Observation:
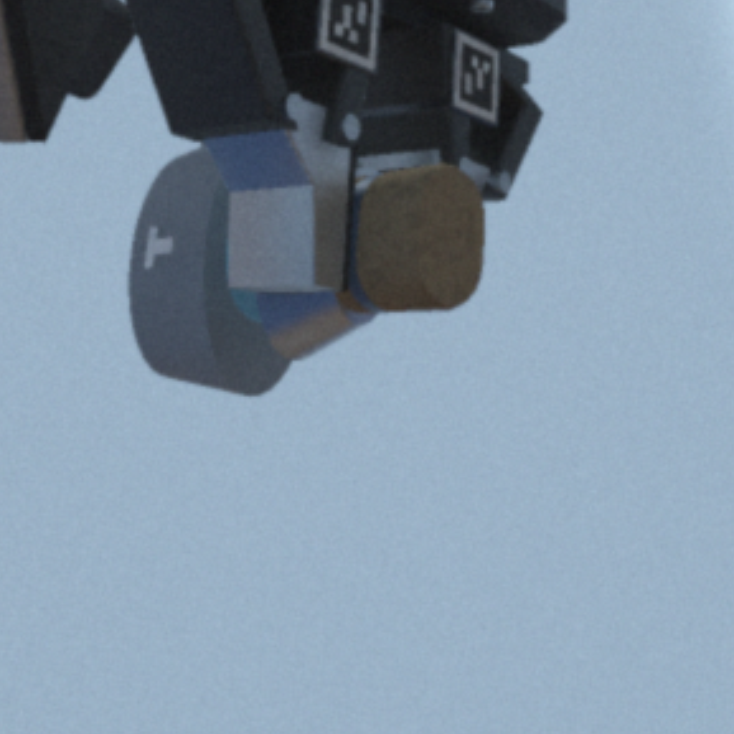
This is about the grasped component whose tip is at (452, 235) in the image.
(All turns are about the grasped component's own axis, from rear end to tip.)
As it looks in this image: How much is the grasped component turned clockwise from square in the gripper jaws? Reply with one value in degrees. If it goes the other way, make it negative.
+3
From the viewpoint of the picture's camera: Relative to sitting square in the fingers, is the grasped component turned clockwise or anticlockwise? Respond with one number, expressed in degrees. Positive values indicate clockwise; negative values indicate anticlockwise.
+3
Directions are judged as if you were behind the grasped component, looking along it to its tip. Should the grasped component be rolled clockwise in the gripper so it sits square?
yes
